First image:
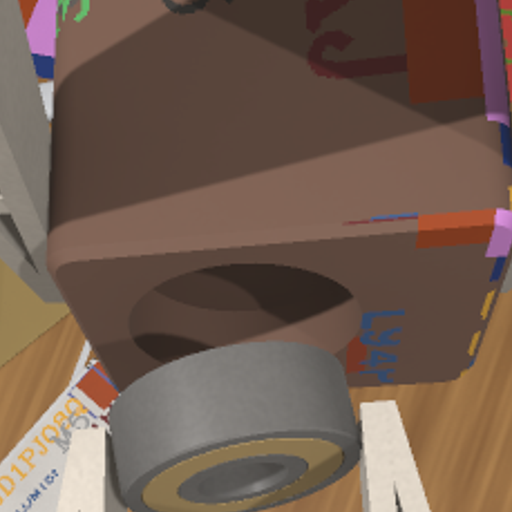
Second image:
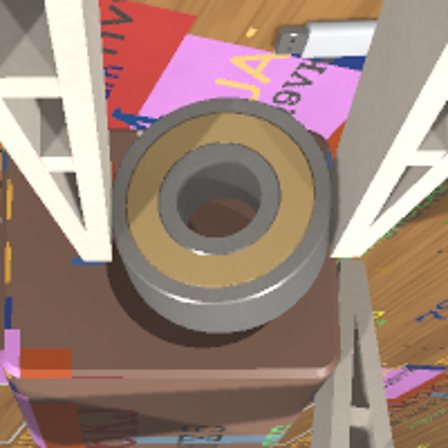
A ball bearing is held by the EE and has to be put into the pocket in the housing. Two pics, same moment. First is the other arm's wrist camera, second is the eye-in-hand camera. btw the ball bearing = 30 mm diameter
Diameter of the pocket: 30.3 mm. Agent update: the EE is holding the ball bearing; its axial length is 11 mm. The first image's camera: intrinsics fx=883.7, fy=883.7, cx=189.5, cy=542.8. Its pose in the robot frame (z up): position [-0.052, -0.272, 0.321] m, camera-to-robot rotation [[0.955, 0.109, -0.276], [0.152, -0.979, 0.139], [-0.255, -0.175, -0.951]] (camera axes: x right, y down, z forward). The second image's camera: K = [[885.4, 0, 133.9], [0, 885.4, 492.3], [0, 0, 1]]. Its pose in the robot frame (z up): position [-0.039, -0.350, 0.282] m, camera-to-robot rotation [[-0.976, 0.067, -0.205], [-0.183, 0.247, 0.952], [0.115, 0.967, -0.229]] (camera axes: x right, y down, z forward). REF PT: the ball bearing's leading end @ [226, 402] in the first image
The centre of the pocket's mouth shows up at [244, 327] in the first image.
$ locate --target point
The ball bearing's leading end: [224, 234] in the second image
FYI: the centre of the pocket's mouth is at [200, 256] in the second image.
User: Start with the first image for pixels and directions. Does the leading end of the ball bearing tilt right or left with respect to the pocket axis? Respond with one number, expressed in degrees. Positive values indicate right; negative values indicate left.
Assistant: -11

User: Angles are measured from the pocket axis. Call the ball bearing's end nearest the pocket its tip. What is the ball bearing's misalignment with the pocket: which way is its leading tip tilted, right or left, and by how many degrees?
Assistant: Left, 11 degrees

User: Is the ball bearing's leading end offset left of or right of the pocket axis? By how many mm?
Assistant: 2 mm left

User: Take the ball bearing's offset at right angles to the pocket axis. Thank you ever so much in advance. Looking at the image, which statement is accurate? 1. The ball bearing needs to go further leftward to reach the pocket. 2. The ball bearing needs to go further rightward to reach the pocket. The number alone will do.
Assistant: 2

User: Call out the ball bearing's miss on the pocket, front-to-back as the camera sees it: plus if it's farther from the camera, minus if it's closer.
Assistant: -1 mm
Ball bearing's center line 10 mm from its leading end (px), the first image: [241, 475]
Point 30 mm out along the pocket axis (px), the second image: [222, 152]
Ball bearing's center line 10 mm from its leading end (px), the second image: [218, 200]
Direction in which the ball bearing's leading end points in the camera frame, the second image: [0.17, 0.17, 0.97]
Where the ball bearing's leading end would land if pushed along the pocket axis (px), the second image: [216, 266]
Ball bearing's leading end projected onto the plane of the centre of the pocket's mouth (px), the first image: [225, 322]
